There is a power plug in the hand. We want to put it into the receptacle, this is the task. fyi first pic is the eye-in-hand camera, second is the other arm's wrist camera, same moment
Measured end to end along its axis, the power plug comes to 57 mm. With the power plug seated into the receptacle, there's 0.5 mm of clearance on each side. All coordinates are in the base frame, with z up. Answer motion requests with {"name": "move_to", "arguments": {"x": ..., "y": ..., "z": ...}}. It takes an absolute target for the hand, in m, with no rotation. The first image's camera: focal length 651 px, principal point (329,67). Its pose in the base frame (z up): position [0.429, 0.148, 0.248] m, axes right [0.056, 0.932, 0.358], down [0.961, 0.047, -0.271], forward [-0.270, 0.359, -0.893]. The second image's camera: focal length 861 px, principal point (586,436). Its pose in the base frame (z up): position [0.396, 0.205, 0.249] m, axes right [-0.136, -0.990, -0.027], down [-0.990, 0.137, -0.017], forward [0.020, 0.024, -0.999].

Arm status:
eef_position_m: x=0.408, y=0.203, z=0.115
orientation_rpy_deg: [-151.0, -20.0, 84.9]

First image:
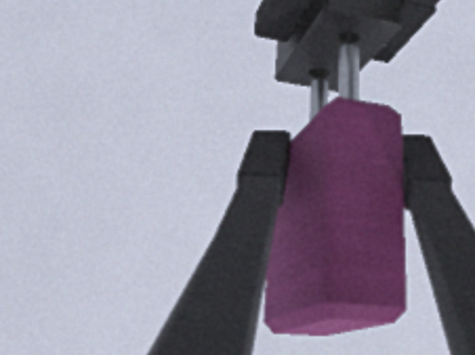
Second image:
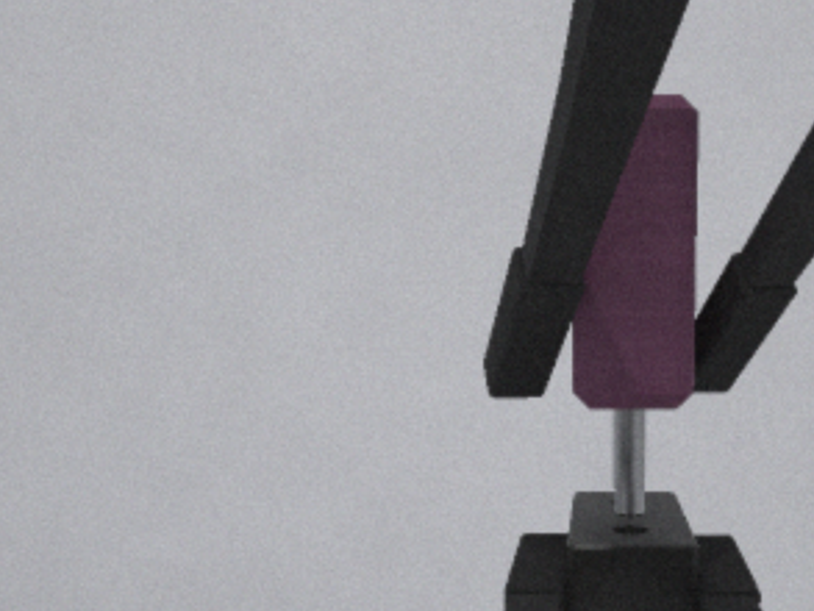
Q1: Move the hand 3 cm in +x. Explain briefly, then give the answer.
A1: Now at x=0.408, y=0.203, z=0.115
Move by x=0.030, y=0.000, z=0.000
x: 0.408 + 0.030 = 0.438
y: 0.203 + 0.000 = 0.203
z: 0.115 + 0.000 = 0.115
Final answer: {"name": "move_to", "arguments": {"x": 0.438, "y": 0.203, "z": 0.115}}

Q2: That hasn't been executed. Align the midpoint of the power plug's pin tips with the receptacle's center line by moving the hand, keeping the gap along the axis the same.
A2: {"name": "move_to", "arguments": {"x": 0.408, "y": 0.203, "z": 0.115}}
